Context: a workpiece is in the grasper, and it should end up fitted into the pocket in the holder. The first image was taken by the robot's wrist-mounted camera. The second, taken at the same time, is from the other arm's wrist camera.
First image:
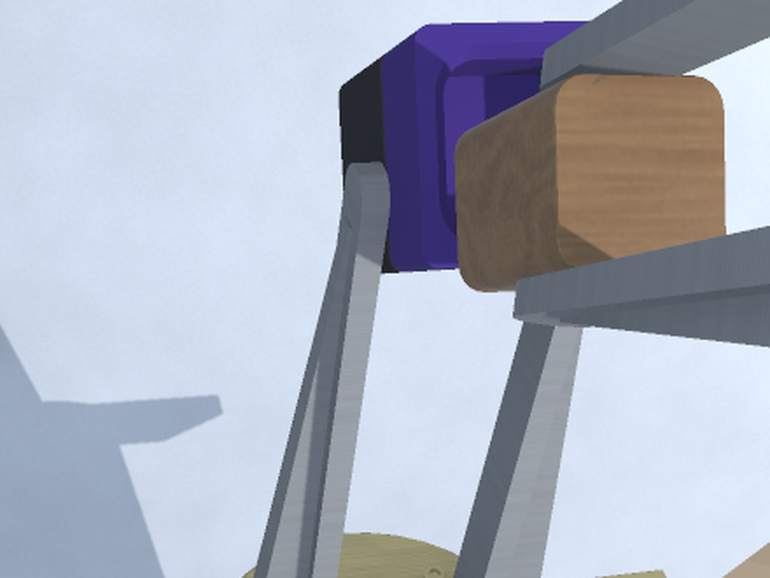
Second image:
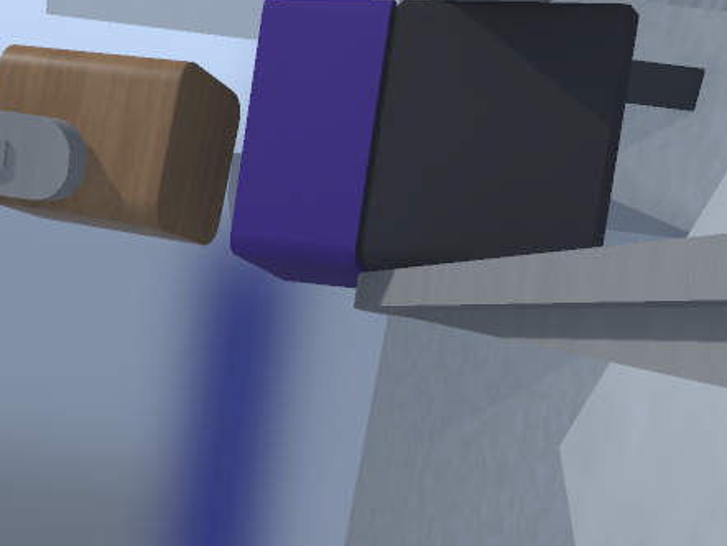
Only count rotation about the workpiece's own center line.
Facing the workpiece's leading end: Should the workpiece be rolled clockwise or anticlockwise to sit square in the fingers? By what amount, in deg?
9 degrees anticlockwise
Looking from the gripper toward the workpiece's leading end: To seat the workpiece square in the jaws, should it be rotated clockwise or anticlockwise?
clockwise
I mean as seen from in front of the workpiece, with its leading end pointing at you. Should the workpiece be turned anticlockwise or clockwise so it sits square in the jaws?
anticlockwise
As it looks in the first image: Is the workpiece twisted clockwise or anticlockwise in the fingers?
anticlockwise
